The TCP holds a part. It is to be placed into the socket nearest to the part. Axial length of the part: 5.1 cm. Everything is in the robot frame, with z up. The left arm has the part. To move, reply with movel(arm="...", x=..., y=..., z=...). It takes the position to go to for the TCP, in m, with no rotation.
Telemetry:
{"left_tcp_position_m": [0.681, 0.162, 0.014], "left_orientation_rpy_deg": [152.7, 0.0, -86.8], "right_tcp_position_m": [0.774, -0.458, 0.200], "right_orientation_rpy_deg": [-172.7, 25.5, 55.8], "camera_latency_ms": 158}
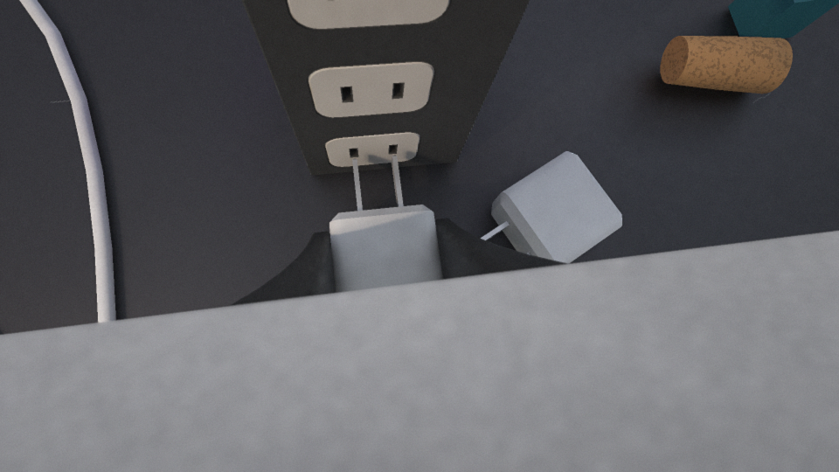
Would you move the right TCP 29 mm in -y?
movel(arm="right", x=0.774, y=-0.487, z=0.200)
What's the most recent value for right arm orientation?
[-172.7, 25.5, 55.8]
